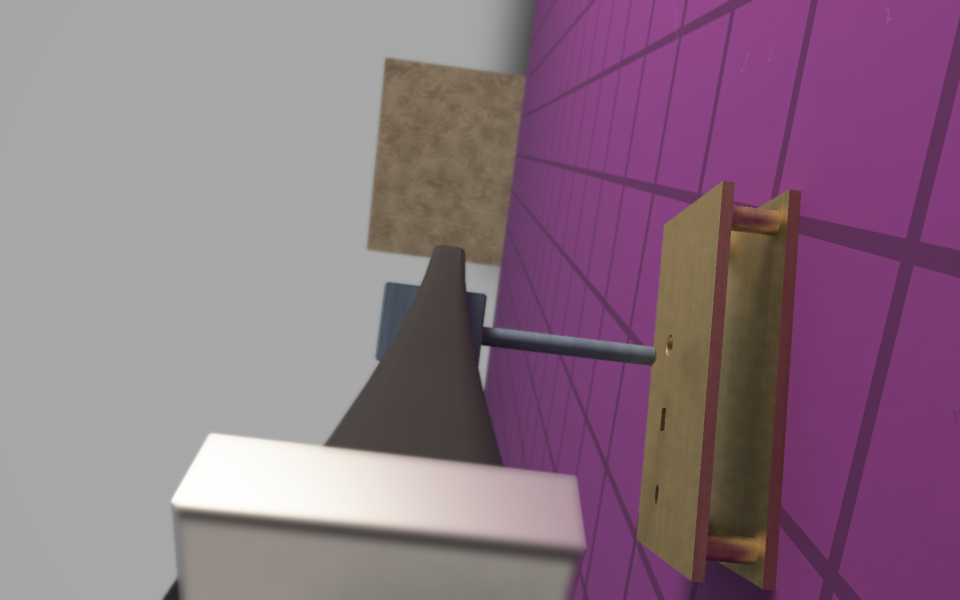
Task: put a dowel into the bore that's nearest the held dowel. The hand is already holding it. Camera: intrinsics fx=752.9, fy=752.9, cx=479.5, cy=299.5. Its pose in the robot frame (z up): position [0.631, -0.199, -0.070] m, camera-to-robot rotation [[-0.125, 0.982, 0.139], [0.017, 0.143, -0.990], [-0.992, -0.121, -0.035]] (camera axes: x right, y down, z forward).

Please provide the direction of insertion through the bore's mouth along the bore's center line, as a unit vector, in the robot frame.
[0.00, 0.00, -1.00]
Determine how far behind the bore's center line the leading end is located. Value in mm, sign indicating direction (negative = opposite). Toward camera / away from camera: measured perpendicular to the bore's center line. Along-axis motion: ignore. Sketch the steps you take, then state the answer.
Leading end at (654, 356), bore at (669, 345)
Gap along the axis ≈ 4.2 mm
Pushed straight in, it lands at (674, 359)
Its miss has a component of 6.1 px toward the viewer
Scale that way ≈ 1.36 px/mm
Offset = 6.1 / 1.36 = 4.5 mm
So: -4.5
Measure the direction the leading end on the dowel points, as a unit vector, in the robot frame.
[0.00, 0.00, -1.00]
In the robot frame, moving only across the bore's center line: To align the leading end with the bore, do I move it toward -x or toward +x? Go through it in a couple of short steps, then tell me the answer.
Move toward the bottom of the picture ≈ -2.9 mm, along [0.98, 0.18, 0.00]
Move away from the viewer ≈ 4.5 mm, along [0.18, -0.98, 0.00]
x: -2.9 × 0.98 + 4.5 × 0.18 = -2.0 mm
So: -x
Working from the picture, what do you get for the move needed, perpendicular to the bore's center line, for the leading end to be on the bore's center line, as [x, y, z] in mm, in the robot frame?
[-2.0, -4.9, 0.0]
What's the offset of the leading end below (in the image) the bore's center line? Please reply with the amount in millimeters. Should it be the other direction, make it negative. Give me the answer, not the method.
2.9
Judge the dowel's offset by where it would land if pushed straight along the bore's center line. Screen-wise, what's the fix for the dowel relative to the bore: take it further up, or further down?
Take it further up on the screen.
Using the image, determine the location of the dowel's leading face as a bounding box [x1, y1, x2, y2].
[652, 349, 656, 363]
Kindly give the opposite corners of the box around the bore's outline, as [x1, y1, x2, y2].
[666, 335, 672, 355]
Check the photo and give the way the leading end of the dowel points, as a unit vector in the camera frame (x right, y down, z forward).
[0.99, 0.12, 0.03]
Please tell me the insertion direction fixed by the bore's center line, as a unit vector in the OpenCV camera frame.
[0.99, 0.12, 0.03]
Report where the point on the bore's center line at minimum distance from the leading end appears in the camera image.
(650, 342)
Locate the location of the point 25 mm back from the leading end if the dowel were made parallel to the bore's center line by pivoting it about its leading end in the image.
(538, 342)
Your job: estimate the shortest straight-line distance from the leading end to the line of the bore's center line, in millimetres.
5.3
